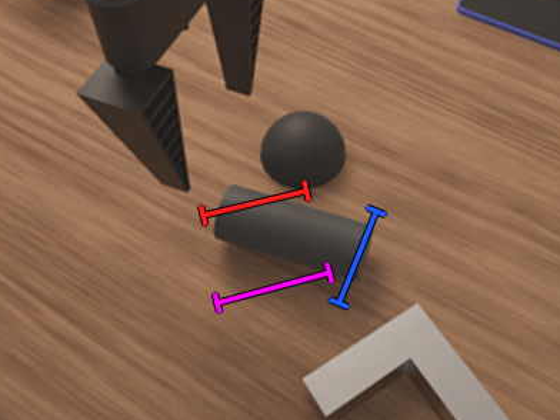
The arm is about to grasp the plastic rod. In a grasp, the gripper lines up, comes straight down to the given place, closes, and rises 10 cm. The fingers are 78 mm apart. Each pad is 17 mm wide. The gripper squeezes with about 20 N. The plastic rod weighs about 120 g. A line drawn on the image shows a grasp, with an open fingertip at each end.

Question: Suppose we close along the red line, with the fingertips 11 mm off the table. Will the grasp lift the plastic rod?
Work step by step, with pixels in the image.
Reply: Open fingertips: (203, 215) and (306, 190)
Way in: clear.
The fingers overlap it by 30 mm from their tips.
They meet a corner or a slope.
That's too steep for friction to hold.
Answer: No
